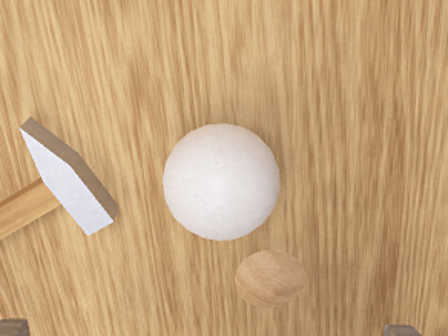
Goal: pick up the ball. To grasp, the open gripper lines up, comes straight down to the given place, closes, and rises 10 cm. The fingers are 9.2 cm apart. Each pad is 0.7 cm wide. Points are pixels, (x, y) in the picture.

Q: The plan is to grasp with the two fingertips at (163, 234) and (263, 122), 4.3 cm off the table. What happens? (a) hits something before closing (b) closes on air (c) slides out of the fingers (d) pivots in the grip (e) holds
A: e
